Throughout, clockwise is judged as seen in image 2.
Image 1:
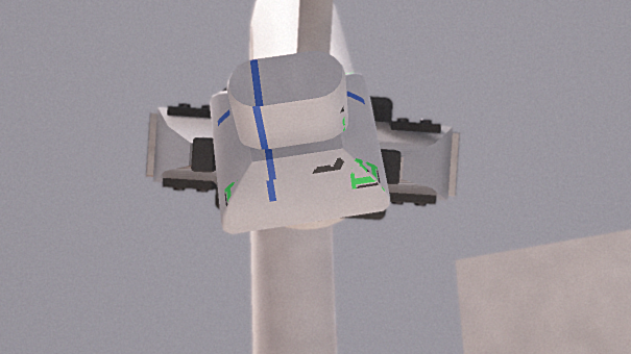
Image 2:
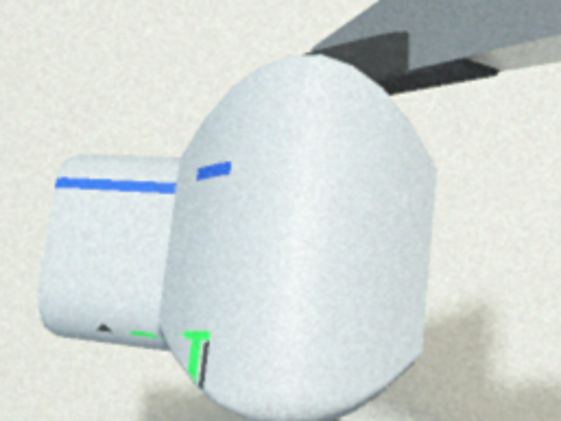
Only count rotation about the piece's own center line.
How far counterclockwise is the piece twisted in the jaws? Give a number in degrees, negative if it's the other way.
-11
